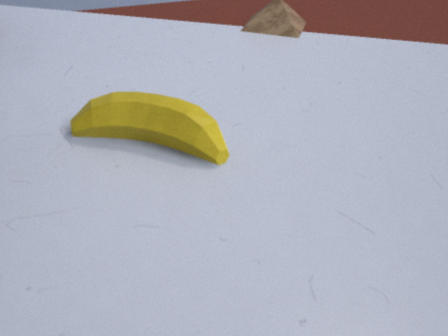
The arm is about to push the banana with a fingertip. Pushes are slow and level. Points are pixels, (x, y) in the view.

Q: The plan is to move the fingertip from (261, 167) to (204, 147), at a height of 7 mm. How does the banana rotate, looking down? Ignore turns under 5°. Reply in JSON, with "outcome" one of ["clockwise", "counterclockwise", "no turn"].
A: {"outcome": "no turn"}
